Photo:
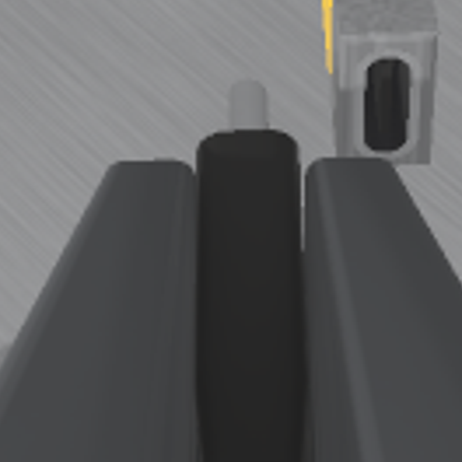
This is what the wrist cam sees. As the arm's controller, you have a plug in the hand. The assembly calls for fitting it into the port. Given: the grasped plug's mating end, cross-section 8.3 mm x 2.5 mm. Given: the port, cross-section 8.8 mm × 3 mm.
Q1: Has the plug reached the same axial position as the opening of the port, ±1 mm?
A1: yes
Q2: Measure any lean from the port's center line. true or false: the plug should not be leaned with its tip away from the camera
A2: true
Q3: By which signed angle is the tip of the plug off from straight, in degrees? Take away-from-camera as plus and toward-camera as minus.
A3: +3°
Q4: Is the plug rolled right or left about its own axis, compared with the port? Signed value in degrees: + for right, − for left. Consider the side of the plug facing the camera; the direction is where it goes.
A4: -2
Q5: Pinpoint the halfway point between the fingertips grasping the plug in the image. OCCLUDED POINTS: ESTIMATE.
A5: (251, 244)
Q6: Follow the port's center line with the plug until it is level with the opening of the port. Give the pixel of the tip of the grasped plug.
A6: (249, 120)
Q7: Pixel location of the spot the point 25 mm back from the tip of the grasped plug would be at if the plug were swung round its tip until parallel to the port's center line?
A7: (265, 425)
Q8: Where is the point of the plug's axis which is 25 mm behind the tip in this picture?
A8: (254, 409)
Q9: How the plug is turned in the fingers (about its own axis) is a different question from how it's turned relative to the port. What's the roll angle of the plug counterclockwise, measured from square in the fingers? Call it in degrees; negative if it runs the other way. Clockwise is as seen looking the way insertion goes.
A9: 2
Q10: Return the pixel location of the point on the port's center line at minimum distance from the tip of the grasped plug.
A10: (387, 109)
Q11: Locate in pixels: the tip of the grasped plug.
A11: (249, 124)
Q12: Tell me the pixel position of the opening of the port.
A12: (386, 105)
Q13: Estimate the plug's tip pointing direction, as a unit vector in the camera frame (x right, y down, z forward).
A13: [-0.05, -0.66, 0.75]
